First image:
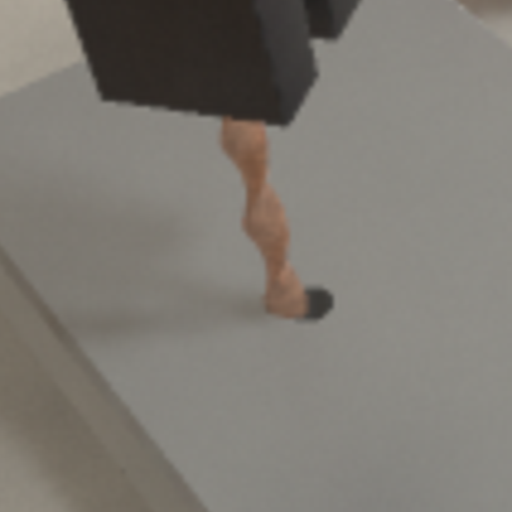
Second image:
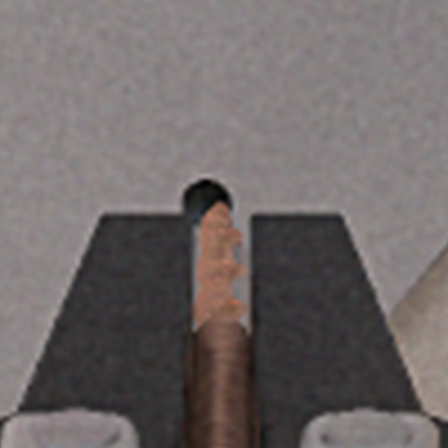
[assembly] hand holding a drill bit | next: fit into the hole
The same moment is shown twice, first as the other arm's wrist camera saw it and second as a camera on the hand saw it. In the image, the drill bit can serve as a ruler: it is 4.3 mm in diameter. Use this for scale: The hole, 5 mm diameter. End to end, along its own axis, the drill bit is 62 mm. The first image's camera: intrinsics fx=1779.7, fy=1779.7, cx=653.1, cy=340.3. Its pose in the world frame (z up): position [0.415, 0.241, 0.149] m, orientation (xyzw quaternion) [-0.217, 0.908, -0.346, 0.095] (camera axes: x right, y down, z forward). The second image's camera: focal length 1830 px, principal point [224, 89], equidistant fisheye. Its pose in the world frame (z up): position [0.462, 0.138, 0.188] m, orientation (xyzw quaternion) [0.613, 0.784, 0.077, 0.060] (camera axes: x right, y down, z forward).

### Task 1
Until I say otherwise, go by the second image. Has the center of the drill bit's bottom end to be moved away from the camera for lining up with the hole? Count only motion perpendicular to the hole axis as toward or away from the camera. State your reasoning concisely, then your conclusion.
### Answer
The second image: leading end at [221, 223], hole at [206, 204]
The first image: leading end at [287, 310], hole at [309, 304]
Let g be the gap along the axis, d the offset away from the second image's camera, and s the offset to the right in the second image
s ≈ 1.5 mm
In the second image it looks 1.8 mm out along the axis: 0.26 g + 0.97 d - 0.02 s = 1.8
In the first image it looks -0.1 mm out along the axis: 0.7 g + 0.37 d - 0.61 s = -0.1
Solving: g = 0.2 mm, d = 1.8 mm
Final answer: no
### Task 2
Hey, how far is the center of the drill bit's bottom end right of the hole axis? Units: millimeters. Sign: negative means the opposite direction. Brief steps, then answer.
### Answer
Leading end at [221, 223], hole at [206, 204]
Gap along the axis ≈ 0.1 mm
Pushed straight in, it lands at [221, 222]
Its miss has a component of 15.6 px right
Scale that way ≈ 10.37 px/mm
Offset = 15.6 / 10.37 = 1.5 mm
Final answer: 1.5
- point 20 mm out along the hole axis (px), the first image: [274, 158]
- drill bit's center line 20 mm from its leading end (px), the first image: [249, 164]
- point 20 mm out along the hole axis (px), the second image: [204, 264]
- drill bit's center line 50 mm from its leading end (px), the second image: [221, 412]
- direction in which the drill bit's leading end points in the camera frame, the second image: [0.00, -0.20, 0.98]
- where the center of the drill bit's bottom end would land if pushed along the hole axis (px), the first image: [287, 311]
